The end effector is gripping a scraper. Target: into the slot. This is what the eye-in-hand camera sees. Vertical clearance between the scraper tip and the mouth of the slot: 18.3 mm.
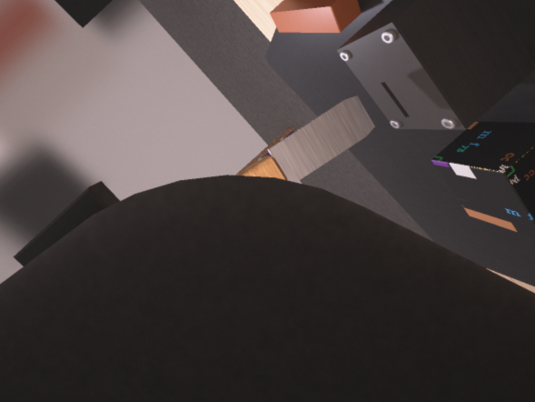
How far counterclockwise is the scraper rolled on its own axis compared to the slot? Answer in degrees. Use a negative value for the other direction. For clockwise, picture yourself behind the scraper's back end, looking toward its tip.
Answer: 3
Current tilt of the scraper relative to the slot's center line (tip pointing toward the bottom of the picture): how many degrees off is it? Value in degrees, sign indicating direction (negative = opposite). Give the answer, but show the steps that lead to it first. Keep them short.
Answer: Tip at (365, 111)
50 mm back along its center line: (297, 155)
If it were straight, that would be at (304, 165)
The difference has a component of 11.9 px toward the top of the picture
At about 1.66 px/mm, that's 11.9 / 1.66 = 7.2 mm
Its back end leans asin(7.2 / 50) = 8° that way, so its tip points toward the bottom of the picture
Answer: 8
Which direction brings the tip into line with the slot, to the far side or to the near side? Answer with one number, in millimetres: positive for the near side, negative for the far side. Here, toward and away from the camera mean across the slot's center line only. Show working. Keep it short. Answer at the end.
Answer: Tip at (365, 111), slot at (395, 99)
Gap along the axis ≈ 18.3 mm
Pushed straight in, it lands at (388, 91)
Its miss has a component of 2.5 px to the near side
Scale that way ≈ 1.01 px/mm
Offset = 2.5 / 1.01 = 2.5 mm
Answer: -2.5
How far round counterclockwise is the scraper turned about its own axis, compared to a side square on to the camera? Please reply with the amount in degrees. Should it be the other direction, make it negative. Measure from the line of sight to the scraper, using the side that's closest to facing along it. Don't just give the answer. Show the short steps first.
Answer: Across its tip, its midline runs from (356, 95) to (374, 126)
Square to the camera, that would run from (354, 96) to (377, 125)
So it's rolled about 14° clockwise
Answer: -14
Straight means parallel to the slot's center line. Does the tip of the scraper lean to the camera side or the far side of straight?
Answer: It leans to the far side, by 3°.
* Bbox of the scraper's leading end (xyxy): [356, 95, 375, 126]
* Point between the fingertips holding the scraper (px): (215, 206)
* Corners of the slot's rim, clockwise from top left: (380, 82), (384, 81), (409, 116), (405, 117)
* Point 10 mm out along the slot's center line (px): (382, 110)
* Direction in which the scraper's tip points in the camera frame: [0.84, -0.55, -0.01]
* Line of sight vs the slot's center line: 59°
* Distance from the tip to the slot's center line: 7.1 mm
